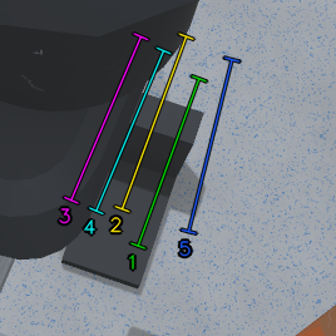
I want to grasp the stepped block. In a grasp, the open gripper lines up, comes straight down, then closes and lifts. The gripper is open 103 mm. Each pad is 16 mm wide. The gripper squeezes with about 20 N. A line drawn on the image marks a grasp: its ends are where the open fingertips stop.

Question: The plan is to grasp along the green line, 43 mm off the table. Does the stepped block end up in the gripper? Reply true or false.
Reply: true
